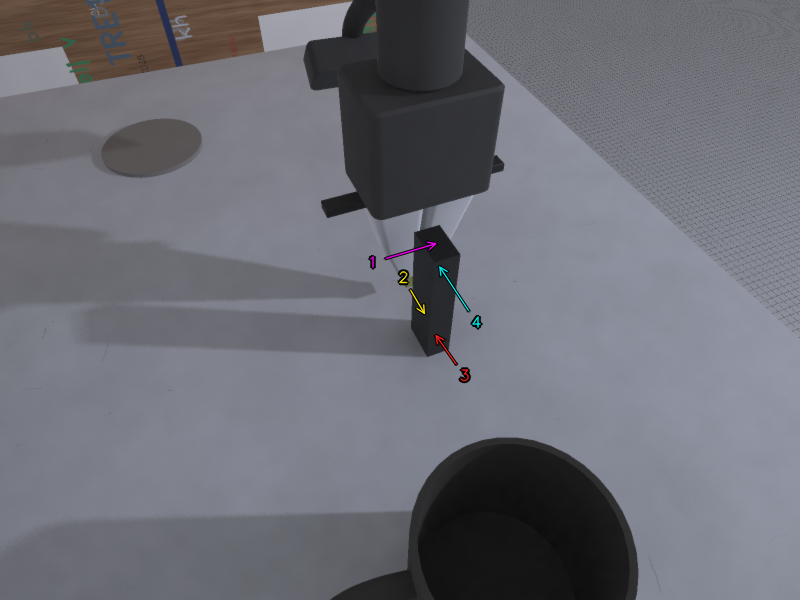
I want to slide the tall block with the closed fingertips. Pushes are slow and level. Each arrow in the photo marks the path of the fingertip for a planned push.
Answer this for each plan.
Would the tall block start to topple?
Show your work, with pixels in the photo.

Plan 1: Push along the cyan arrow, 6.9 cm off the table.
Center of mass: (432, 295)
Path: (468, 310) to (439, 267)
The push is 6.9 cm up, and the edge of the base is 1.3 cm past the center of mass.
Tipping takes table friction over about 0.2, and most tables have more.
Answer: Yes.
